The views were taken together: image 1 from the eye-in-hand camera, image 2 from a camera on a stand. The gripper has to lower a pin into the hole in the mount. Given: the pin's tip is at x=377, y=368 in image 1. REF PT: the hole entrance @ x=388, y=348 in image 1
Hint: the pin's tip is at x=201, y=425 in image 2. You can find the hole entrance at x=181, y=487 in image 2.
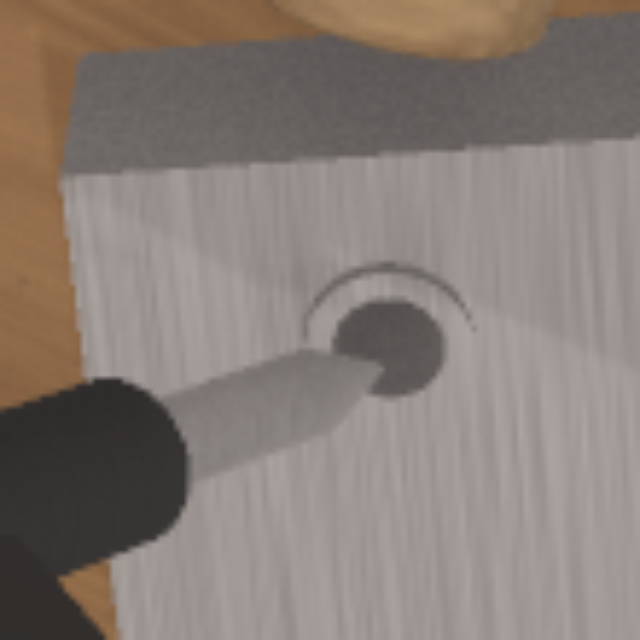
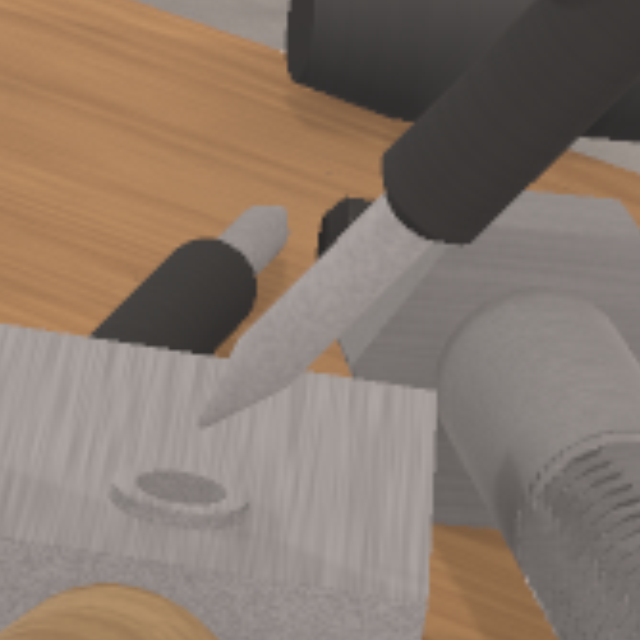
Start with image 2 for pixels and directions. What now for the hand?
Tilt the pin's rear end 30° left and 18° to the far side, pivoting on its tip. Move the pin 0.08 cm left and 0.20 cm to the far side. Then guide it straight in.
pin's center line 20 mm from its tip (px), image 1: x=219, y=425
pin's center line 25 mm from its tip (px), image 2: x=382, y=243
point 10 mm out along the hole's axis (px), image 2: x=198, y=378
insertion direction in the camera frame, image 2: [-0.16, 0.95, 0.25]
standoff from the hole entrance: 0.66 cm
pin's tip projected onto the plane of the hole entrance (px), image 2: x=189, y=497
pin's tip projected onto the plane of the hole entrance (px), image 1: x=374, y=324

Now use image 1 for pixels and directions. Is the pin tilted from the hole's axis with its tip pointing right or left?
right

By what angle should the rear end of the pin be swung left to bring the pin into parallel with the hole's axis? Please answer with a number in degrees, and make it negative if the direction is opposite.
-30
